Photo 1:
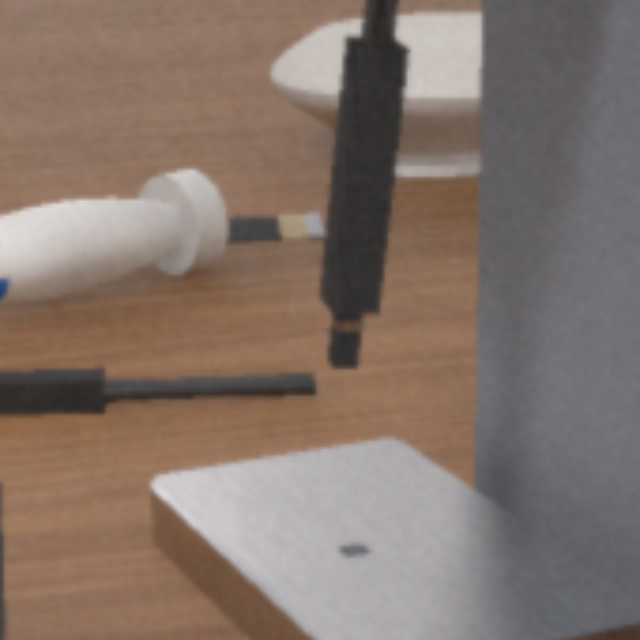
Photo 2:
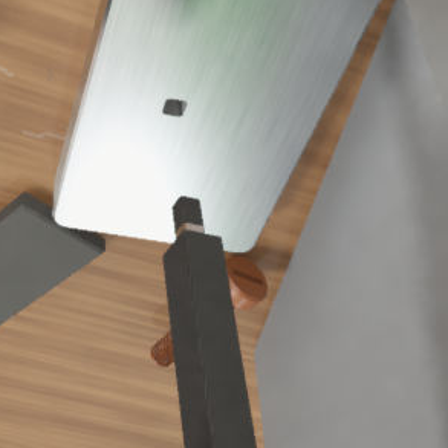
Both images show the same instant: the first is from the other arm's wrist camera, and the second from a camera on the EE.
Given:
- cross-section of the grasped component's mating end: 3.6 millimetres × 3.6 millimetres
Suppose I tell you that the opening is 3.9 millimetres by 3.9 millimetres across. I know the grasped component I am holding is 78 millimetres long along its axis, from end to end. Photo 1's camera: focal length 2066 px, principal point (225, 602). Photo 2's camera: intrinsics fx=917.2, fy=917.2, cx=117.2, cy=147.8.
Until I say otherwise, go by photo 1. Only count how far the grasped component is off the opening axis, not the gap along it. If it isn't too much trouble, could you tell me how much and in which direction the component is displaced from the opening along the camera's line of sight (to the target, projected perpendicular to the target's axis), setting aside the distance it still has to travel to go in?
3 mm away from the camera

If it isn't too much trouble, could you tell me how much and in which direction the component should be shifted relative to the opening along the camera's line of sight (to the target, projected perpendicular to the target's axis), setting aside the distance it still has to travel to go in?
3 mm toward the camera

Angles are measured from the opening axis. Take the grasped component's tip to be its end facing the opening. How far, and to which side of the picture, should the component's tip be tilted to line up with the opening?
6° to the right

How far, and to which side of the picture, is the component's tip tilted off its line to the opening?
6° to the left

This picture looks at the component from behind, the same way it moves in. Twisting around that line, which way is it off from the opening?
Clockwise.

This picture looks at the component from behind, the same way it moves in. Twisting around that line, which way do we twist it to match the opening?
Counterclockwise.

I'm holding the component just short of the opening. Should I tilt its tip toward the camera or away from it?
Toward the camera.

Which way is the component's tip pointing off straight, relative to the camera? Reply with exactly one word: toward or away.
away
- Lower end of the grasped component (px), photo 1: (342, 364)
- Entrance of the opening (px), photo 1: (354, 550)
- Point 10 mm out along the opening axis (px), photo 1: (353, 479)
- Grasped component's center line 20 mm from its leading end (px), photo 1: (358, 212)
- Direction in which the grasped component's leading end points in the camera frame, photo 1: [-0.08, 0.90, 0.43]
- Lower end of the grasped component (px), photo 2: (185, 203)
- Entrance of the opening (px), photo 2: (174, 107)
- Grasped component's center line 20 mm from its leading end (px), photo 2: (202, 321)
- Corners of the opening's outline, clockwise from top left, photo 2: (166, 97), (188, 101), (182, 117), (160, 114)
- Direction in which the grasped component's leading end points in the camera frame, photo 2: [-0.06, -0.76, 0.65]
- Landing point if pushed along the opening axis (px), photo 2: (179, 94)
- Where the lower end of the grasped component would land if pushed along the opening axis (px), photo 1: (344, 542)
